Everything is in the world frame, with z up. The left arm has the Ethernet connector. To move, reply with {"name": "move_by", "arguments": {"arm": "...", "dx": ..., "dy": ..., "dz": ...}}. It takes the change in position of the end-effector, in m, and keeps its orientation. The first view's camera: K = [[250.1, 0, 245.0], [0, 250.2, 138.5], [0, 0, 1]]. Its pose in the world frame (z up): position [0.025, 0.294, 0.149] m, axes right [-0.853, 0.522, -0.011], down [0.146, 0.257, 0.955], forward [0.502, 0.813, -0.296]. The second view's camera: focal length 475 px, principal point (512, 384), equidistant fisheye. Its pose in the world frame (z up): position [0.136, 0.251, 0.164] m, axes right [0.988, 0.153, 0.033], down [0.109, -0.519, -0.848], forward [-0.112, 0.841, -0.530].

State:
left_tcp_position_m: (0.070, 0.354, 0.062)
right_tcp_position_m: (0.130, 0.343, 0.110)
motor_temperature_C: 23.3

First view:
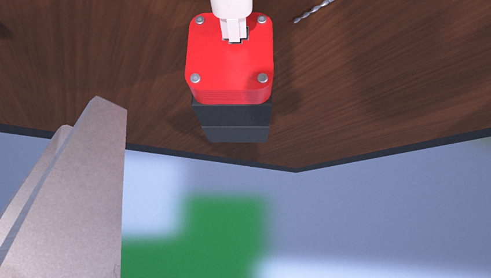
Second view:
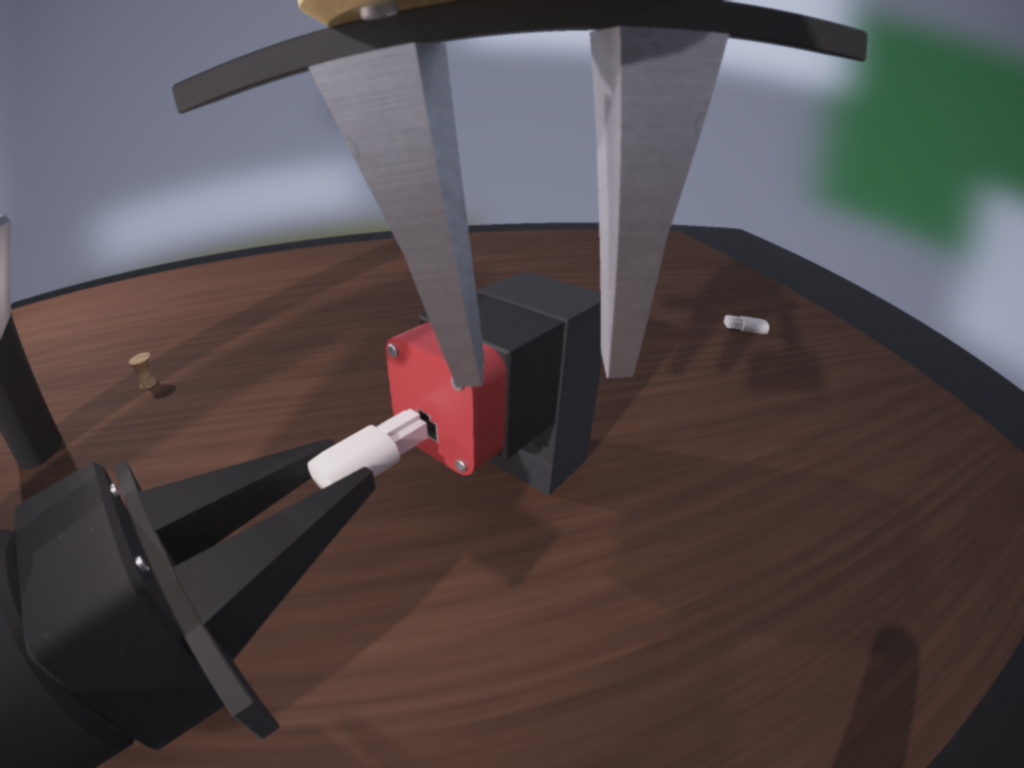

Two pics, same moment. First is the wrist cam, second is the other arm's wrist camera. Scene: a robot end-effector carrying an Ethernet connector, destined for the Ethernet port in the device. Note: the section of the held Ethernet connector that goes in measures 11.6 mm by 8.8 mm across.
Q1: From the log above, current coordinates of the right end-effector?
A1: (0.130, 0.343, 0.110)

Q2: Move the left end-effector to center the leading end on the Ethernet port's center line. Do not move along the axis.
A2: {"name": "move_by", "arguments": {"arm": "left", "dx": 0.000, "dy": 0.000, "dz": -0.003}}
